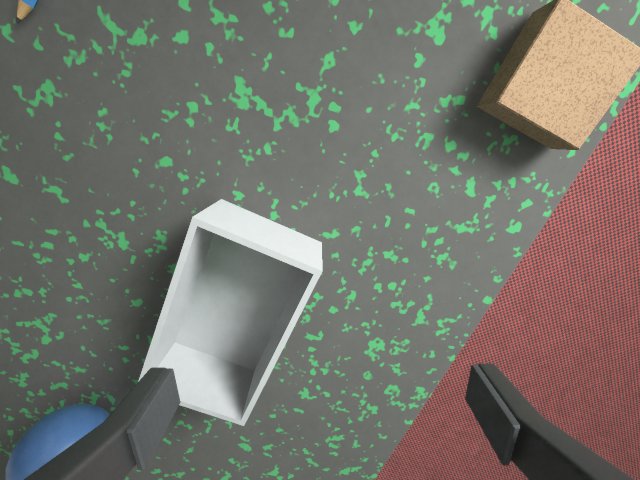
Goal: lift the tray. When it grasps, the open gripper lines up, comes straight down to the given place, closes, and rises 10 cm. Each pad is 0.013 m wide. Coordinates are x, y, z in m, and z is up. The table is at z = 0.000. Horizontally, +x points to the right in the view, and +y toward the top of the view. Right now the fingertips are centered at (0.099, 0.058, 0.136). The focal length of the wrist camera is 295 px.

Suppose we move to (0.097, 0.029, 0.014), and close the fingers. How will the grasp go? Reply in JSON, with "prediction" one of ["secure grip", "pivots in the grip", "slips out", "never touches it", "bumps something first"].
{"prediction": "secure grip"}

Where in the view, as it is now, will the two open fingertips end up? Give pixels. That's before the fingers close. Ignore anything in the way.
(257, 284) and (379, 283)

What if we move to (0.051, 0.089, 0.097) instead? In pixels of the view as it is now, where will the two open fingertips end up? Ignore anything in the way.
(89, 247) and (312, 244)

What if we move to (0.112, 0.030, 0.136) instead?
(227, 449) and (491, 446)

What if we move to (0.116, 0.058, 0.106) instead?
(254, 325) and (474, 322)
